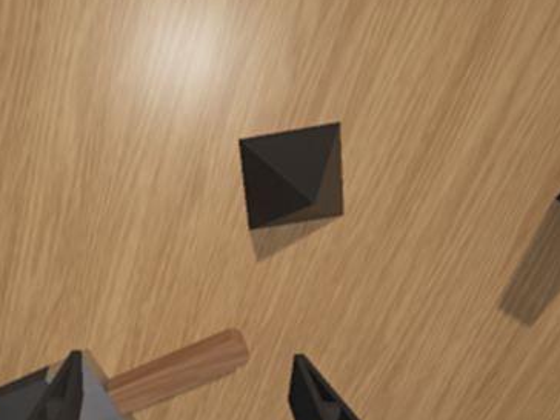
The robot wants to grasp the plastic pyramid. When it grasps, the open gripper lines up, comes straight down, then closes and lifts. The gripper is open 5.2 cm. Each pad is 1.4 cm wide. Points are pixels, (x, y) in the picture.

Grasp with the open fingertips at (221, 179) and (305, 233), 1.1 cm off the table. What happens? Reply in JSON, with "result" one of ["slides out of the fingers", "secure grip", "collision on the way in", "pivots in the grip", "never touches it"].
{"result": "slides out of the fingers"}
